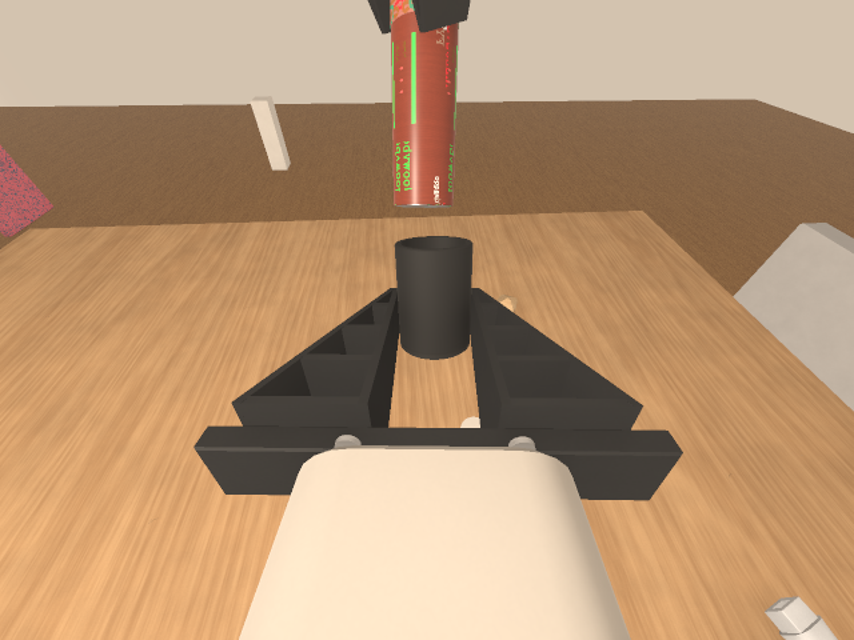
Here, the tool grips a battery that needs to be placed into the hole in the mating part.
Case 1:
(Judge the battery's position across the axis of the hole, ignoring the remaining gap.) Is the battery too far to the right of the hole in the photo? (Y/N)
N
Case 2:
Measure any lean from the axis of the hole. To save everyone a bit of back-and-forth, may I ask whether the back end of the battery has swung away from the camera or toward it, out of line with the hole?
Away
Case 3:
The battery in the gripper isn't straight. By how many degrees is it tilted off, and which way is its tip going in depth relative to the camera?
6°, tip toward the camera
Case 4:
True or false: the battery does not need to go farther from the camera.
True
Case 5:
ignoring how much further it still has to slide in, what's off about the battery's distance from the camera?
it's too far
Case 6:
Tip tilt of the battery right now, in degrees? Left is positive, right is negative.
+2°
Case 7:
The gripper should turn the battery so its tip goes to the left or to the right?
So the tip goes to the right.
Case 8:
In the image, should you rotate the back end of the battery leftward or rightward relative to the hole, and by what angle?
Leftward, 2°
